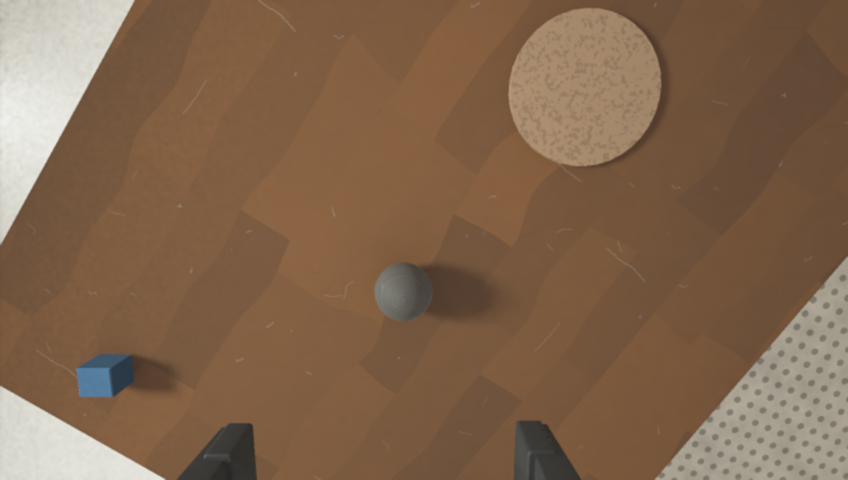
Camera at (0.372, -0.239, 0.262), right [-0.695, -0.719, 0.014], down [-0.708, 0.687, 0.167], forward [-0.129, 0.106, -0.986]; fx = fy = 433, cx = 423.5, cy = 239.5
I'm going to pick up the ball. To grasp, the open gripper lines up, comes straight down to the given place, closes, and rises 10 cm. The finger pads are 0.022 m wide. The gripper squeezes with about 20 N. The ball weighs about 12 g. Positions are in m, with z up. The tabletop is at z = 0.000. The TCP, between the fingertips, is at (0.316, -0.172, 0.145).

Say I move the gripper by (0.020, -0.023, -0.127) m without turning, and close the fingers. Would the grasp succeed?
Yes.
